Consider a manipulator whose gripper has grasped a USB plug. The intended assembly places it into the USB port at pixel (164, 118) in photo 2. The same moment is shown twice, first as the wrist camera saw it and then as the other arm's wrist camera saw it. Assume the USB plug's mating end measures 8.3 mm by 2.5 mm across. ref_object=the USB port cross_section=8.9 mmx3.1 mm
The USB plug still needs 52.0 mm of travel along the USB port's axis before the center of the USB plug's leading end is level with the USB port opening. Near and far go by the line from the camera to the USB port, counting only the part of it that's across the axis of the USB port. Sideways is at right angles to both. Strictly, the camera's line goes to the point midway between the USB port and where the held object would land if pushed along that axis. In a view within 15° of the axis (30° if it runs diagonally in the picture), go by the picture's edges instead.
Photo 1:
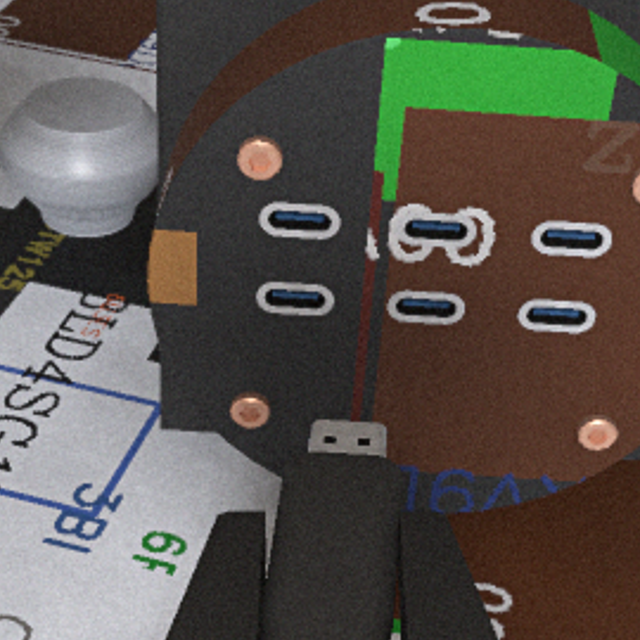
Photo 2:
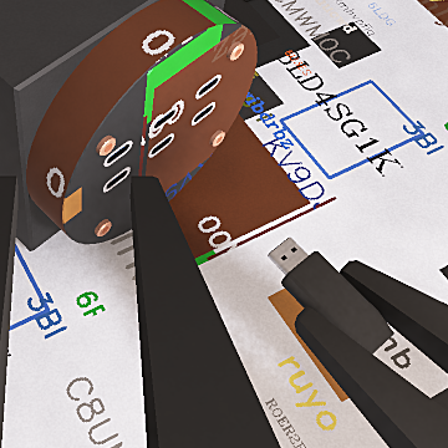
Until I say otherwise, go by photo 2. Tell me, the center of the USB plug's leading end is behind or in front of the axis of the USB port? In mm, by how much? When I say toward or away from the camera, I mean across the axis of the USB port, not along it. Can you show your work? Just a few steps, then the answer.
Photo 2: tip at (278, 246), USB port at (164, 118)
Photo 1: tip at (349, 427), USB port at (436, 229)
Let g be the gap along the axis, d the offset away from photo 2's camera, and s the offset downward in photo 2
s ≈ 6.9 mm
In photo 2 it looks 43.2 mm out along the axis: 0.92 g + 0.39 d - 0.01 s = 43.2
In photo 1 it looks 20.9 mm out along the axis: 0.53 g + 0.78 d + 0.32 s = 20.9
Solving: g = 51.8 mm, d = -11.2 mm
So: 11.2 mm in front
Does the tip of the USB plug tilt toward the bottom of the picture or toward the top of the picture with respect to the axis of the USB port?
up
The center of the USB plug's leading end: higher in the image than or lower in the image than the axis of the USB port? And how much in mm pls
6.9 mm lower
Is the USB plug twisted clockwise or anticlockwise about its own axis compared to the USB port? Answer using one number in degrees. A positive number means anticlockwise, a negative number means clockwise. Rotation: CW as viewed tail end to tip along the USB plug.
4
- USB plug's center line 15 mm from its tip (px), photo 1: (337, 530)
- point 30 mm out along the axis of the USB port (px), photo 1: (443, 359)
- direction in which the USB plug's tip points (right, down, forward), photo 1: [0.09, -0.67, 0.73]
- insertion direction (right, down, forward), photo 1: [0.02, -0.62, 0.79]
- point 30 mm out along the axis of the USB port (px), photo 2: (240, 181)
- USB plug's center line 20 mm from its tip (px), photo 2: (337, 305)
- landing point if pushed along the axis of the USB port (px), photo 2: (137, 126)
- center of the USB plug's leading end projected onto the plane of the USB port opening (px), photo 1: (354, 185)
